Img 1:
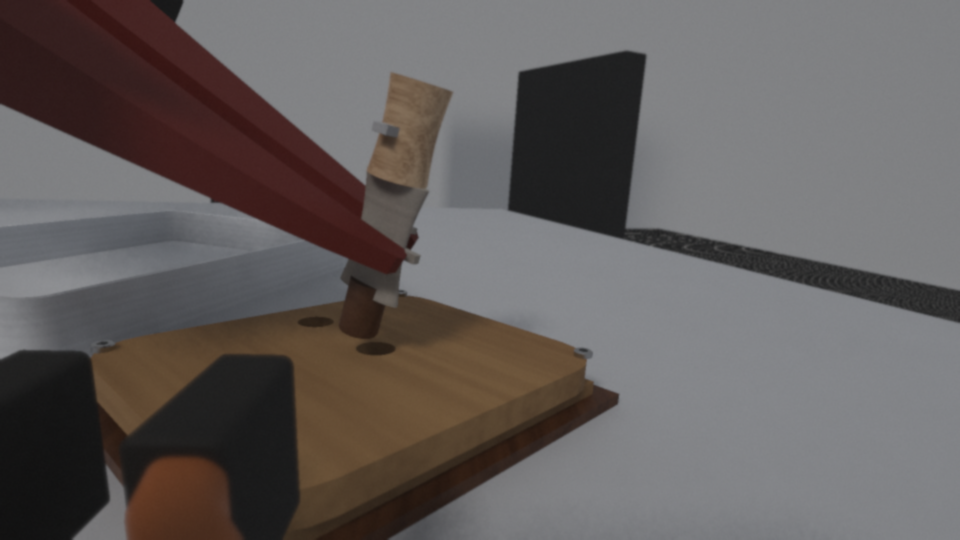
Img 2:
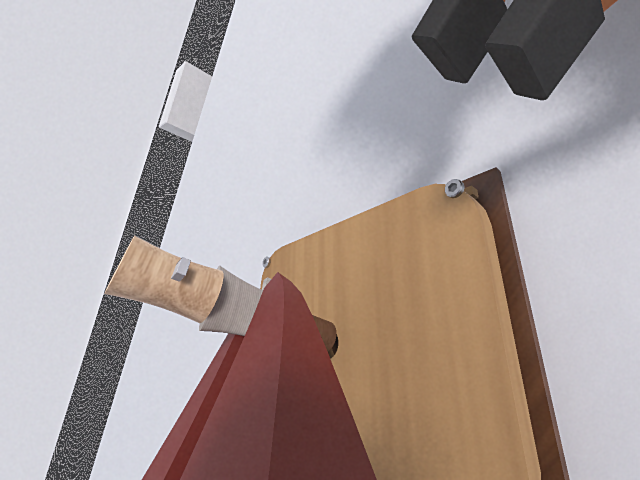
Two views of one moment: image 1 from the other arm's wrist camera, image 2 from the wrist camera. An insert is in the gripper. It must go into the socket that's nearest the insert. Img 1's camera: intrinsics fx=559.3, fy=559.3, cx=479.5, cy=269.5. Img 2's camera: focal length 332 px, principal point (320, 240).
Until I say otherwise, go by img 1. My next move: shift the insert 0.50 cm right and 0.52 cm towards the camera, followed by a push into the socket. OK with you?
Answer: No. That move goes the wrong way. Swing the insert's tail end 12 deg left and 6 deg away from the camera, pivoting on its tip. Move the insert 0.50 cm right and 0.52 cm away from the camera. Then push it straight in.
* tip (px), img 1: (358, 330)
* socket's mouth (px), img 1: (375, 348)
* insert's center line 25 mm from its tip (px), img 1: (380, 244)
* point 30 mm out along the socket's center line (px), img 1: (379, 244)
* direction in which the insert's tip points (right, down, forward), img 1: [-0.29, 0.92, 0.26]
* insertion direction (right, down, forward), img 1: [-0.07, 0.98, 0.20]
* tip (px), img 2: (326, 337)
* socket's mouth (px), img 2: (327, 343)
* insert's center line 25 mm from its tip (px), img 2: (264, 315)
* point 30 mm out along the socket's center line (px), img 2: (258, 337)
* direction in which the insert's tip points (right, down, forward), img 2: [0.79, 0.41, 0.46]
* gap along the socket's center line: 0.72 cm
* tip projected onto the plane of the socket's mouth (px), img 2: (341, 339)
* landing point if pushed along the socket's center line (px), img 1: (357, 355)
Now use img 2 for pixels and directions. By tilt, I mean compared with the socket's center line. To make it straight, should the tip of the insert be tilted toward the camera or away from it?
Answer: The tip should be tilted 7° away from the camera.
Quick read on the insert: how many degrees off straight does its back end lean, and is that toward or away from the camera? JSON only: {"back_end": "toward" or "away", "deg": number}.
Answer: {"back_end": "away", "deg": 7}
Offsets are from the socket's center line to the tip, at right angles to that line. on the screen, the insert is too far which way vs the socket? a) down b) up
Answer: b
